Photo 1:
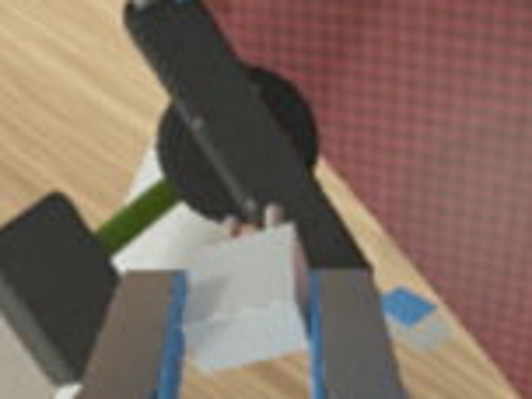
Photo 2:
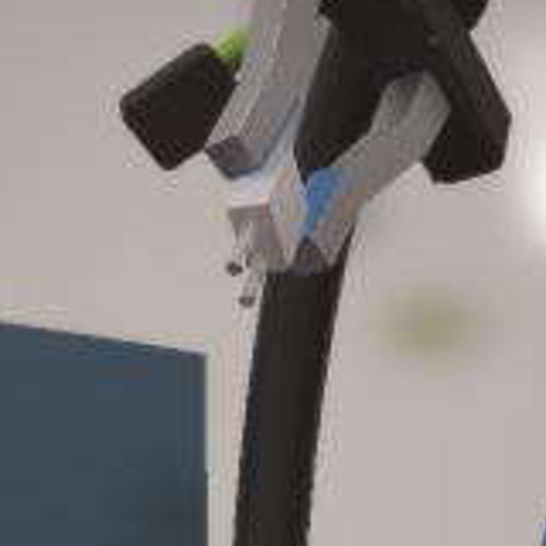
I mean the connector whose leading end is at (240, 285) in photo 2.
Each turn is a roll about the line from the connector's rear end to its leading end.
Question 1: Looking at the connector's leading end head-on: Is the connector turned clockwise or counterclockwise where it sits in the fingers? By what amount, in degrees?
17.6° clockwise

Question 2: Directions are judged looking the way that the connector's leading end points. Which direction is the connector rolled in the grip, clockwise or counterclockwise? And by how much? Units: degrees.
17.6° counterclockwise

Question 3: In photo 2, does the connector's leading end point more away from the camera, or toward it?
Toward

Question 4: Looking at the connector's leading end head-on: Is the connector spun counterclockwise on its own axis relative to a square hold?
No
